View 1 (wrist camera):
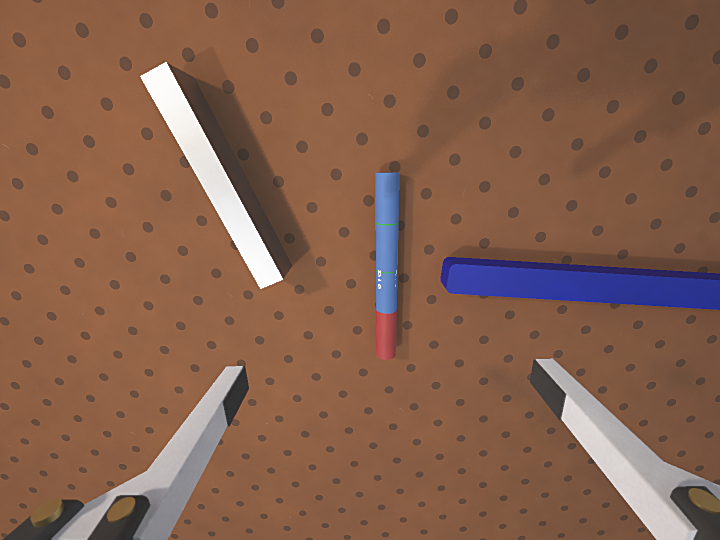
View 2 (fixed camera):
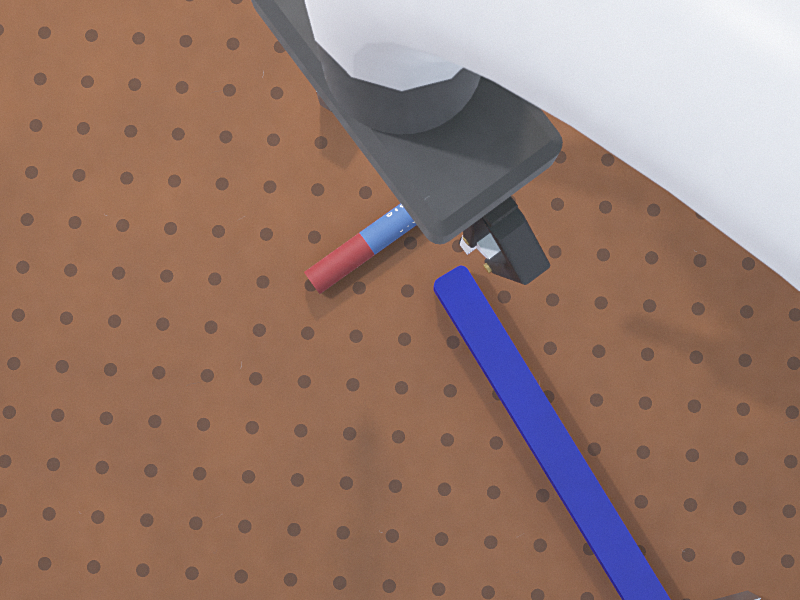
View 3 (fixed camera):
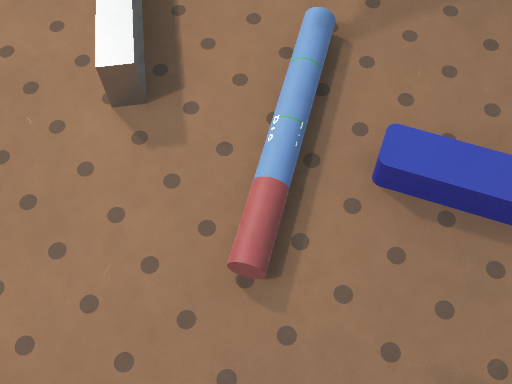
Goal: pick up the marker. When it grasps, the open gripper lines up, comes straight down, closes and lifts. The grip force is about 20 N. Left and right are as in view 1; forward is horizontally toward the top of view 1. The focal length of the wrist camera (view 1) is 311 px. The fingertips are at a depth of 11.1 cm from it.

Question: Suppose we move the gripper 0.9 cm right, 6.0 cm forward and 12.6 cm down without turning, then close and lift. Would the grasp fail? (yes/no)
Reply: no
